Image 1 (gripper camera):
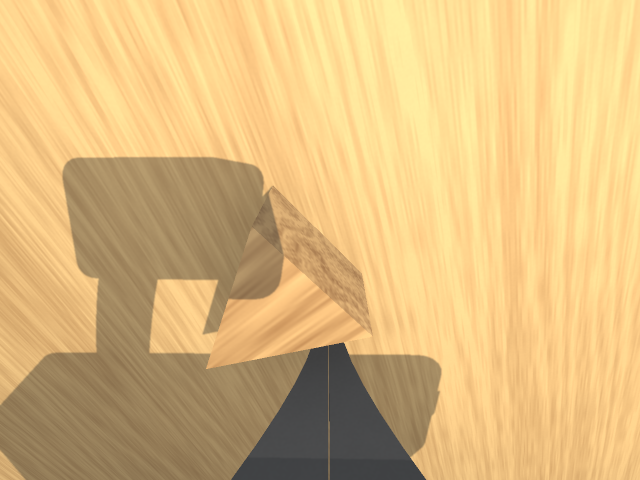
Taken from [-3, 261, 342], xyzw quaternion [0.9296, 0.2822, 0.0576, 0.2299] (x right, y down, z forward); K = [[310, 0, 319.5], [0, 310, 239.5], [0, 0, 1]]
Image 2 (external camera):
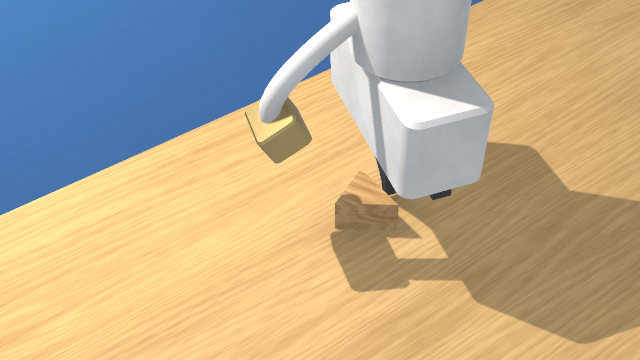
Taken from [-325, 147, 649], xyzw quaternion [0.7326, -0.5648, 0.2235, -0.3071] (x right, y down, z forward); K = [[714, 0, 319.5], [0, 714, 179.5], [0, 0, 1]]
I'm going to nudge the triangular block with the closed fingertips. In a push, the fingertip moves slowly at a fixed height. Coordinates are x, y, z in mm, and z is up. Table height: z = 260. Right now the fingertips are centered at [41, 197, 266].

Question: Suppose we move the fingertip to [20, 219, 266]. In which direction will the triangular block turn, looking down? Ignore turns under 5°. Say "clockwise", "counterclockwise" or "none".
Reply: counterclockwise

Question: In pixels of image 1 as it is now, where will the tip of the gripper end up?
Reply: [309, 265]

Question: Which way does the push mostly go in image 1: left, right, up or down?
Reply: up

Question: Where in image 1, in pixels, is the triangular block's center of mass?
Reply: [283, 283]

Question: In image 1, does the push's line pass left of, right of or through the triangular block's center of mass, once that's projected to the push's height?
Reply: Right of it

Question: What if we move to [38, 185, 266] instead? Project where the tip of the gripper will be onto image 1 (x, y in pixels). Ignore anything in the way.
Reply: [299, 358]

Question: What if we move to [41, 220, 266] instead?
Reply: [372, 295]
